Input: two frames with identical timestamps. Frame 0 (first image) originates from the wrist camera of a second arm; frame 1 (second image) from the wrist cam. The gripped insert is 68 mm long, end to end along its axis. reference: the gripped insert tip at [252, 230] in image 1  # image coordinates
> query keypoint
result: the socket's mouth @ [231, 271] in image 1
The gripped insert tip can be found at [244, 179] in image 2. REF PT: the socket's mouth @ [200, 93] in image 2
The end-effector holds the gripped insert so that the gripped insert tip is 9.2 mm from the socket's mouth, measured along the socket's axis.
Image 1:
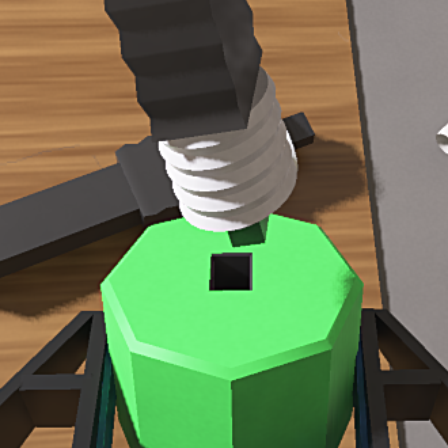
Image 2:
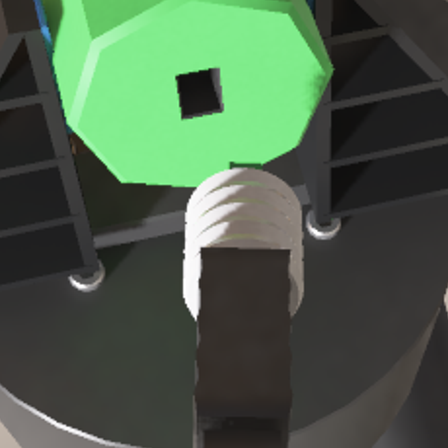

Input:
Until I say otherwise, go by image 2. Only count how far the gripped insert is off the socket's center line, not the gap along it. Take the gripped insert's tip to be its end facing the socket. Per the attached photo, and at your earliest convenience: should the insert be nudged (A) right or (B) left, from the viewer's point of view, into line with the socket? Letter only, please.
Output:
B

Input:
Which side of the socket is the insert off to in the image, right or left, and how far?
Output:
Right, 1.8 mm

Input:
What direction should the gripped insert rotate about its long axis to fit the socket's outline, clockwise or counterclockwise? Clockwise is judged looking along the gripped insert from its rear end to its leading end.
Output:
Counterclockwise

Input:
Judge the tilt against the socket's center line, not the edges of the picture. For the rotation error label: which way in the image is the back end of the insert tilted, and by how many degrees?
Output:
Left, 13°

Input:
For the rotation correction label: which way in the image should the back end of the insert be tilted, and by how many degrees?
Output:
Right, 13°

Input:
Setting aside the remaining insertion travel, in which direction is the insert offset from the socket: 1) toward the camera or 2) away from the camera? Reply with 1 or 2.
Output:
2

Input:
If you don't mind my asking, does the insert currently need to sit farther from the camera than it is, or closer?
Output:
closer

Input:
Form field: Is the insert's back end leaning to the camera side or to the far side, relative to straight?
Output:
The back end leans 4° to the camera side.

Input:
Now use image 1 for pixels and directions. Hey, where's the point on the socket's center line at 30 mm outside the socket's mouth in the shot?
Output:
[225, 25]

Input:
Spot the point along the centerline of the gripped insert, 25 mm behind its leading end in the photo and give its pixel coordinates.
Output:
[184, 6]

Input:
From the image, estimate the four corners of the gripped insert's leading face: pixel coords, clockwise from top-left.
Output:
[238, 217], [270, 212], [265, 244], [232, 248]

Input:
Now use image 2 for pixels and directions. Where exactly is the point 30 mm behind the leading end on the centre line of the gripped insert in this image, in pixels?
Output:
[241, 413]

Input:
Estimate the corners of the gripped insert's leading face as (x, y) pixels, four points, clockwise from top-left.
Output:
[228, 161], [262, 162], [260, 197], [227, 196]

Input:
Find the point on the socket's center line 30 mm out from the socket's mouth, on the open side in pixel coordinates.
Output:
[267, 310]

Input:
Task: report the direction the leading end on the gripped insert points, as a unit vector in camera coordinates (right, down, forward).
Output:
[-0.04, -0.80, 0.60]

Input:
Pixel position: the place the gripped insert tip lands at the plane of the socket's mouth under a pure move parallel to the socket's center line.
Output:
[225, 119]

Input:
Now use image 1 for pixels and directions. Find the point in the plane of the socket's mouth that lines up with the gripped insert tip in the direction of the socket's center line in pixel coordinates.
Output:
[252, 297]

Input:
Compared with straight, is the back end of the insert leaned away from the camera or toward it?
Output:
Away from the camera

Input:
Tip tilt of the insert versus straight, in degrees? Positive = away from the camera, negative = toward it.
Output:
-2°
